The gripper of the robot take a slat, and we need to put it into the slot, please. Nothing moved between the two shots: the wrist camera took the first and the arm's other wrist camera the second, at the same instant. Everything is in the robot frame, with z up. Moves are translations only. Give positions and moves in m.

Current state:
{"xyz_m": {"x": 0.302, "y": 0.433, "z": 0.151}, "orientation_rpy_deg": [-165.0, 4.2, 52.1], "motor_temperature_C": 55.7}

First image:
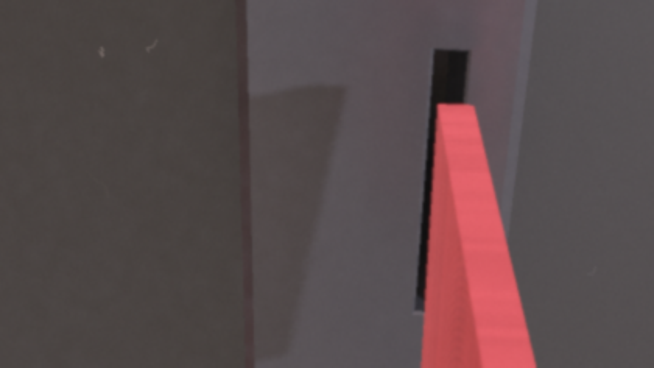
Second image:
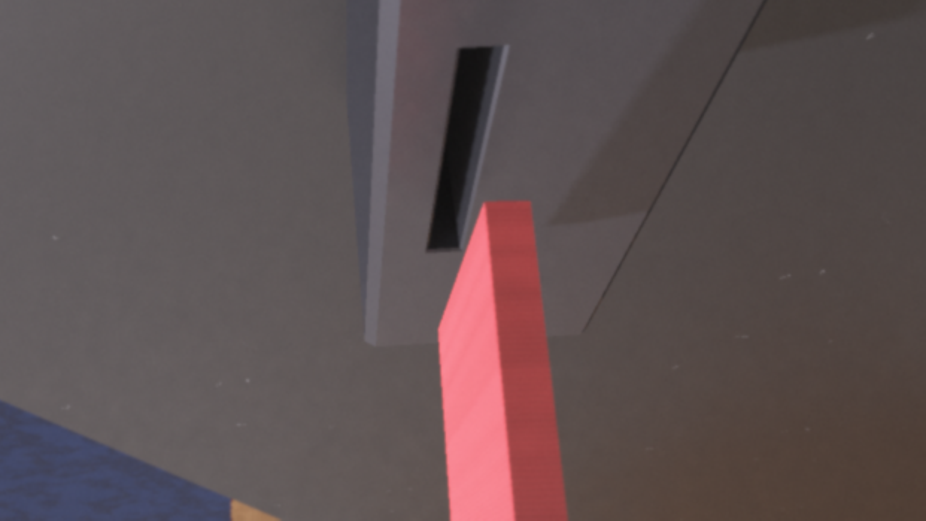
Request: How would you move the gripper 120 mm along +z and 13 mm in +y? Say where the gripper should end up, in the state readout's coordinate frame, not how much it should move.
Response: {"x": 0.302, "y": 0.446, "z": 0.271}
